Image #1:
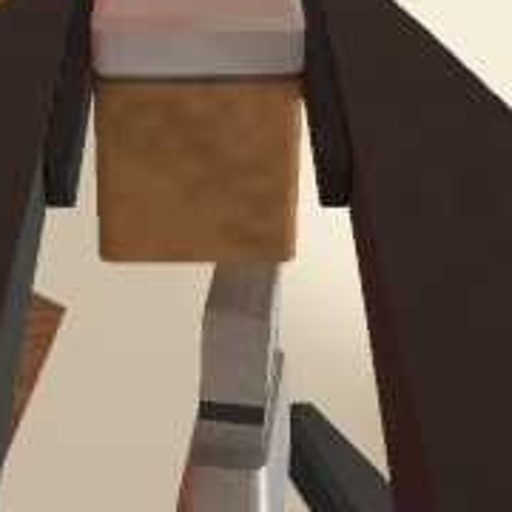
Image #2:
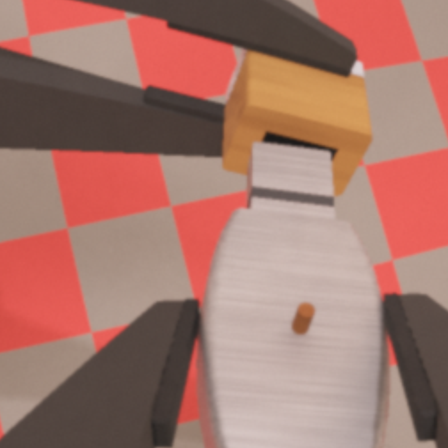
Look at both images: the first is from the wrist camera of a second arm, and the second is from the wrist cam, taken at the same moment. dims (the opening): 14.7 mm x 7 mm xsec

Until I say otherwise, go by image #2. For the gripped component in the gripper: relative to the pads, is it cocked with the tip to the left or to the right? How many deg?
0.3° right
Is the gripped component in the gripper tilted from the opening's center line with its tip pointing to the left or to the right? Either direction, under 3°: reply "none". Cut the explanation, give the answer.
none
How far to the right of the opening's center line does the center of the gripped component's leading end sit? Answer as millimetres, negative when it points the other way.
-1.6
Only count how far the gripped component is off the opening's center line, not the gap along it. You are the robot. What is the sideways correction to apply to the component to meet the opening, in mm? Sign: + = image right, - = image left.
+1.6 mm
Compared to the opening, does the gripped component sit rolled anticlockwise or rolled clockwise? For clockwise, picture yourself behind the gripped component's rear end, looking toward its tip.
Anticlockwise
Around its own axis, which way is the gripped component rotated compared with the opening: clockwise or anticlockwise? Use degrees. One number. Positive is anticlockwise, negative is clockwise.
8.1
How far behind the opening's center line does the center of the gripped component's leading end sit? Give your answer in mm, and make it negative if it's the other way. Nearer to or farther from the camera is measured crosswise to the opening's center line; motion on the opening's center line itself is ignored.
-5.6
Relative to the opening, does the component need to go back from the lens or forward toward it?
Back from the lens, 5.6 mm.
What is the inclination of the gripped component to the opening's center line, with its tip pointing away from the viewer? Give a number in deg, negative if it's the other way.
-1.0
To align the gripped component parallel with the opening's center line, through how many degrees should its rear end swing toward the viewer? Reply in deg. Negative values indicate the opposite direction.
1.0
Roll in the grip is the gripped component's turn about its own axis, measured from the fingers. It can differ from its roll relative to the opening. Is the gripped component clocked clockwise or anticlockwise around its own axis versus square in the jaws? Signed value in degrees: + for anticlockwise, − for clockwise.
-12.4
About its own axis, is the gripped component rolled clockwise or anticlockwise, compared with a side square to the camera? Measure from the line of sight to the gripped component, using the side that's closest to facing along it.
Clockwise
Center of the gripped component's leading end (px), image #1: (245, 271)
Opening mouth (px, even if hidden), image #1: (197, 188)
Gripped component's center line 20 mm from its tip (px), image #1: (237, 422)
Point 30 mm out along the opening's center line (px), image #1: (195, 418)
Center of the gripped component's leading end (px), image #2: (288, 158)
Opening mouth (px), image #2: (296, 152)
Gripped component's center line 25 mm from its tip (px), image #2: (290, 266)
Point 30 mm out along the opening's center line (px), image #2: (301, 274)
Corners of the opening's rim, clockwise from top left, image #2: (266, 130), (338, 148), (325, 173), (254, 156)
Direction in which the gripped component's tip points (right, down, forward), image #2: [0.01, -0.72, 0.69]
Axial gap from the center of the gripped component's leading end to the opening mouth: 7.6 mm
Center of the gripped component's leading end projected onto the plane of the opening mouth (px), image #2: (287, 131)
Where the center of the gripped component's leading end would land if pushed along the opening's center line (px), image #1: (247, 207)
